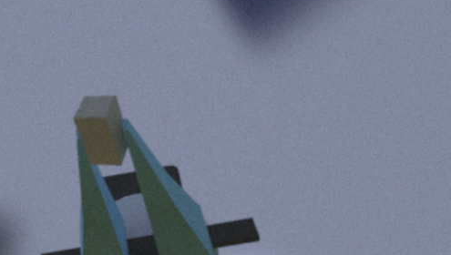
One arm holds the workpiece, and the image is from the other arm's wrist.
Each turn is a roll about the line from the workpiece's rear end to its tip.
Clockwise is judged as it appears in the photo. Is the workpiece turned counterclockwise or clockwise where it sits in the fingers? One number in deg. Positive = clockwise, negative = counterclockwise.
19.3

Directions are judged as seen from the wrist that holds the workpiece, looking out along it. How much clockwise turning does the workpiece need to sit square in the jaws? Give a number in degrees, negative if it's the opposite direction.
19.3

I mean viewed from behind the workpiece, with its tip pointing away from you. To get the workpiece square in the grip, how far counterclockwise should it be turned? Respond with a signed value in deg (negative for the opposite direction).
-19.3
